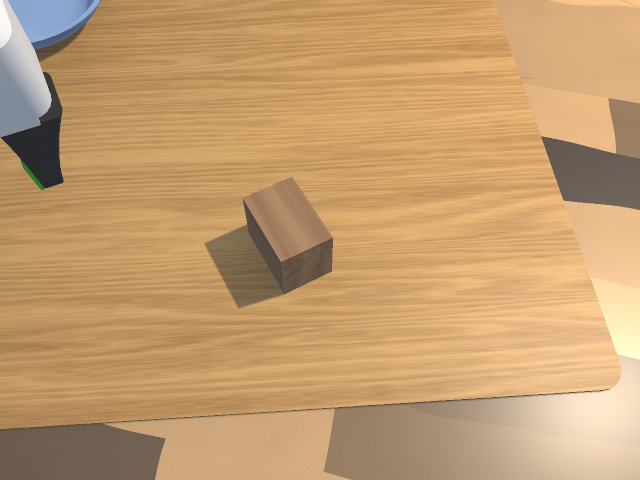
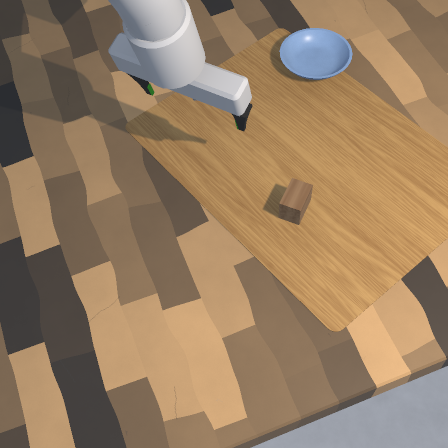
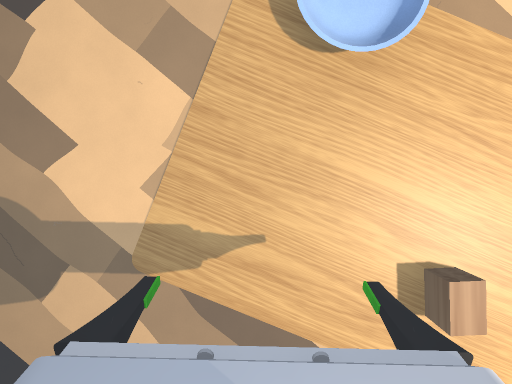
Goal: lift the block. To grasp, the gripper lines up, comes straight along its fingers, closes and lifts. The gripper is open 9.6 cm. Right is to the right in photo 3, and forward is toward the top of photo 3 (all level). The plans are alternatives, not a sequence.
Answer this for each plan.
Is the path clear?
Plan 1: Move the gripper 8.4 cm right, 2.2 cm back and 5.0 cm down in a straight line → No.
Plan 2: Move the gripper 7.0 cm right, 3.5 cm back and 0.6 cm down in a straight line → Yes.
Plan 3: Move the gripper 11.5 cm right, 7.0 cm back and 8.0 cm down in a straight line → No.
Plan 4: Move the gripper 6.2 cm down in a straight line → No.
